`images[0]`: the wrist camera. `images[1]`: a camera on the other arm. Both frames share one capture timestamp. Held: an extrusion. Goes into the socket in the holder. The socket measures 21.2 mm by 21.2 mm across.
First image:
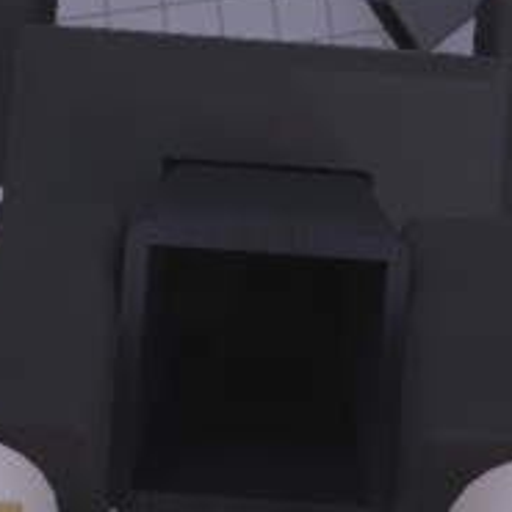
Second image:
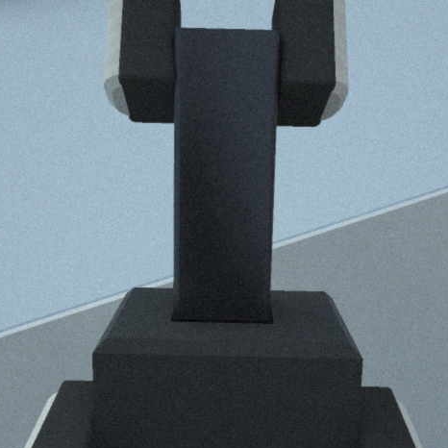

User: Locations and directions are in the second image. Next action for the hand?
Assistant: It's lined up and straight, so slide it straight in.
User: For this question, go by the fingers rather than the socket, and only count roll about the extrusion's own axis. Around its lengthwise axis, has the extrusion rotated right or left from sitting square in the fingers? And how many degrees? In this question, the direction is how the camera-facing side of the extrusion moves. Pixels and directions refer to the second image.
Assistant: 2° left
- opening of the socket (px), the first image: [260, 271]
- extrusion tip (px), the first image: [261, 270]
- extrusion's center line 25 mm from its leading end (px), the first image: [260, 306]
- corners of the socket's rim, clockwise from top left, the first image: [162, 156], [372, 171], [358, 386], [145, 371]
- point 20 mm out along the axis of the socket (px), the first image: [259, 299]
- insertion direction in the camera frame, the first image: [-0.02, 0.11, 0.99]
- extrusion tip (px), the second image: [222, 305]
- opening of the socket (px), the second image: [222, 307]
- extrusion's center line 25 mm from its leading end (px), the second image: [224, 192]
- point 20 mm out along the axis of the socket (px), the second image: [224, 217]
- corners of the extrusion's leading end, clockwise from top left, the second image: [180, 291], [265, 293], [270, 321], [172, 318]
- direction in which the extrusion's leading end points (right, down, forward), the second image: [-0.02, 0.98, 0.21]
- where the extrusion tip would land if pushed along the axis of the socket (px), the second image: [222, 307]
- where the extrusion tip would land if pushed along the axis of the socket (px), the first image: [261, 269]
